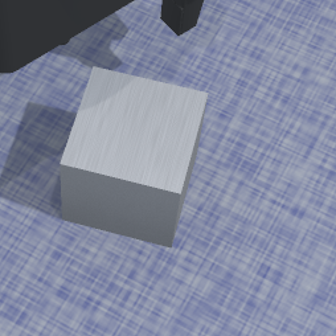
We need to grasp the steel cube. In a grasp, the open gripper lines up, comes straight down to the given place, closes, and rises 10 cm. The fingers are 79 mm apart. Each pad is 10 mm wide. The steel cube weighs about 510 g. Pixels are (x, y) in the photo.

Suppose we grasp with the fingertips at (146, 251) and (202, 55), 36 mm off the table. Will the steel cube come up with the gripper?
Yes
